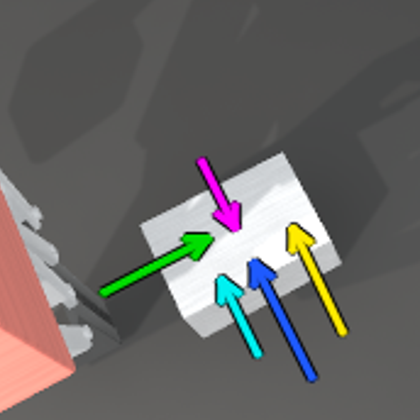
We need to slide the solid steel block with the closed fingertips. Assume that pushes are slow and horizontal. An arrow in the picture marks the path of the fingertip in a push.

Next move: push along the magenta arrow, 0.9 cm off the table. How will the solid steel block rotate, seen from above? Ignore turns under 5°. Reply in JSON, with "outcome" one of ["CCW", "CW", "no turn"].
{"outcome": "no turn"}
